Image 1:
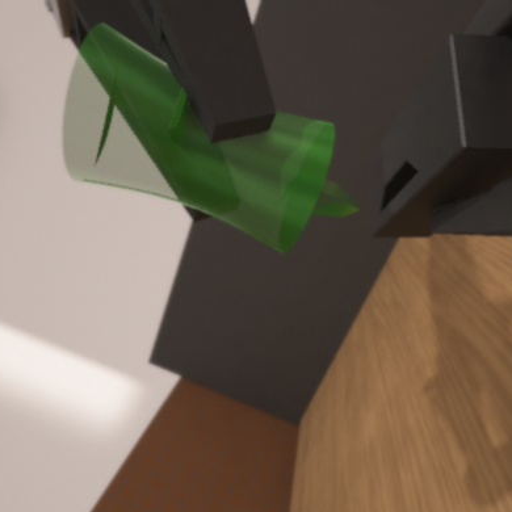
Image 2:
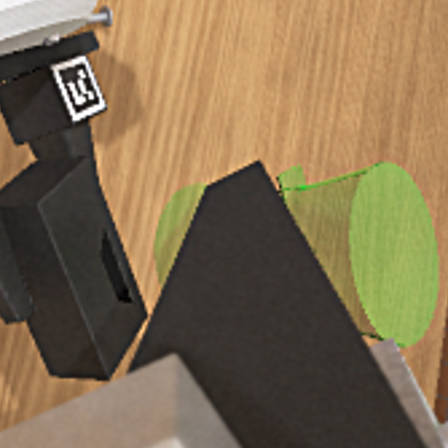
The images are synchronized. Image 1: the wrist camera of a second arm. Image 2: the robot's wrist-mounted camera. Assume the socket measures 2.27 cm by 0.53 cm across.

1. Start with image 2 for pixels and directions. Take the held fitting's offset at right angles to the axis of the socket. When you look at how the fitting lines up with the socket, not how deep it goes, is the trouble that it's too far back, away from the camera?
Yes
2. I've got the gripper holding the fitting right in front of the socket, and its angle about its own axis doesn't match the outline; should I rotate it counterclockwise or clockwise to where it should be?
Rotate it 12° counterclockwise.
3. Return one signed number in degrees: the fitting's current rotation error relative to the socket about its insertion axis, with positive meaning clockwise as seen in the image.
12
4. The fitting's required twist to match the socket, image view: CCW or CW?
CCW
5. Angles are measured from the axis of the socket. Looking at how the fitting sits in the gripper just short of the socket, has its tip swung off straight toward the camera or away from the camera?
Its tip has swung 19° away from the camera.
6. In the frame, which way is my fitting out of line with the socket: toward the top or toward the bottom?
top
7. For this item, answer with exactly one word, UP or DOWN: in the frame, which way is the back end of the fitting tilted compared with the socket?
DOWN
